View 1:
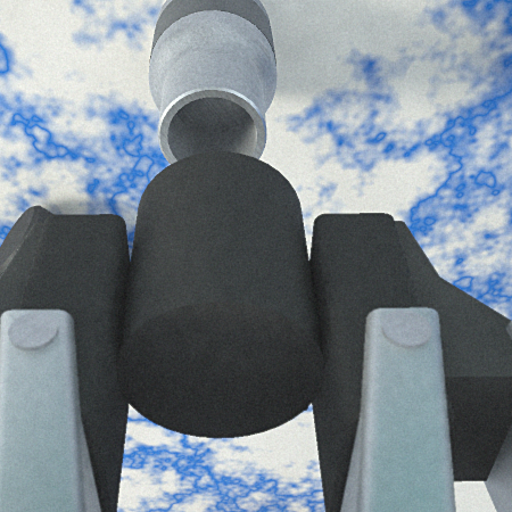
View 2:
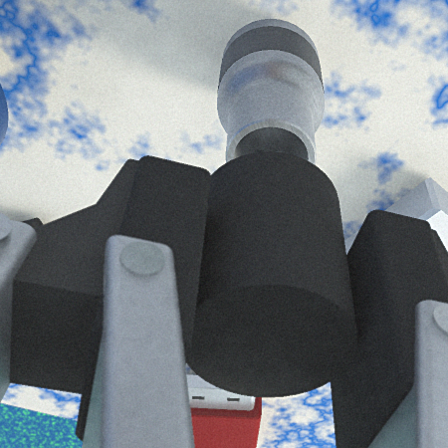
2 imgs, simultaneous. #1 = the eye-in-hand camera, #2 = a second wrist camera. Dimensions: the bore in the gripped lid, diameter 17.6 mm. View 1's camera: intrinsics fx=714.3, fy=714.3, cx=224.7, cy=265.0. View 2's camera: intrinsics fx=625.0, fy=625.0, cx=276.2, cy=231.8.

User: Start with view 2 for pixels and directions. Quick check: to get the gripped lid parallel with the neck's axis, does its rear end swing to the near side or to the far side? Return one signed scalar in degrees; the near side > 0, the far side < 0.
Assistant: 0
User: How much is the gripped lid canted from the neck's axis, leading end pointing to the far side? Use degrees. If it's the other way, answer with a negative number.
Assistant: 0
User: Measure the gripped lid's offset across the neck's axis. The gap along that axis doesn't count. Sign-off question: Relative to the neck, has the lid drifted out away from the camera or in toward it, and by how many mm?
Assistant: In toward the camera, 2.5 mm
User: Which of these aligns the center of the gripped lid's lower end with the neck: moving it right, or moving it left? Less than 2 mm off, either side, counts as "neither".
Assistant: neither
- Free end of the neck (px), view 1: [212, 137]
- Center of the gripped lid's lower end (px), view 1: [219, 220]
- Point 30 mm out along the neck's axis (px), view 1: [211, 270]
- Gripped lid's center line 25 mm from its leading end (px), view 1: [220, 363]
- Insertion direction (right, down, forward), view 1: [-0.01, -0.66, 0.75]
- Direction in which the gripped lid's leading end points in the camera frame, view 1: [-0.01, -0.66, 0.75]
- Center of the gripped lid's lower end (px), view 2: [268, 209]
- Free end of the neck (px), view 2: [271, 159]
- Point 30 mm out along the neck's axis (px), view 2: [271, 278]
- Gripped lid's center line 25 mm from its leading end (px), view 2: [268, 334]
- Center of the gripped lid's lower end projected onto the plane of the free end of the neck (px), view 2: [269, 147]
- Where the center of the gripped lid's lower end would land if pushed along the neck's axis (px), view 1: [219, 150]
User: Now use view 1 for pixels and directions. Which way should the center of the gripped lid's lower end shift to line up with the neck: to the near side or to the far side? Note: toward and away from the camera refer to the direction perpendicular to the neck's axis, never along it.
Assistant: Near side
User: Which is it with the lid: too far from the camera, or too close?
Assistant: Too far from the camera, 2.3 mm.
